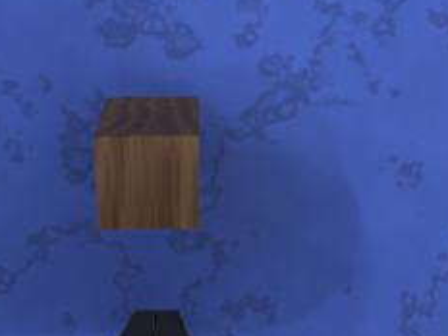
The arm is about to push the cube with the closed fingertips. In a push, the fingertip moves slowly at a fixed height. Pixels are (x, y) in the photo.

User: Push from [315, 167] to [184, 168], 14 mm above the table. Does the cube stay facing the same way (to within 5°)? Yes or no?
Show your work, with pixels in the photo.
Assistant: In the photo, it goes mostly left.
The center of mass is at [150, 159]. Projected to the push's height, it's at [149, 169].
The push's line passes through the center of mass.
Pushing left, through the center of mass, slides it with almost no turn.
Answer: Yes
